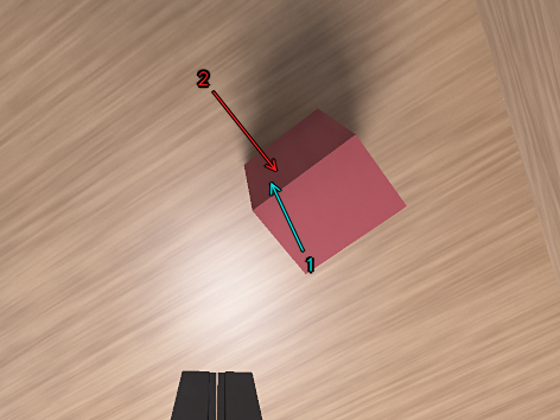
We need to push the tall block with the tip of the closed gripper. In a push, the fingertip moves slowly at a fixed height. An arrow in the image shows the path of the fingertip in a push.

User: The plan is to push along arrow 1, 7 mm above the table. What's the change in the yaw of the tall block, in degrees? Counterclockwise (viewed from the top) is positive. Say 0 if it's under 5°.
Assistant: -40
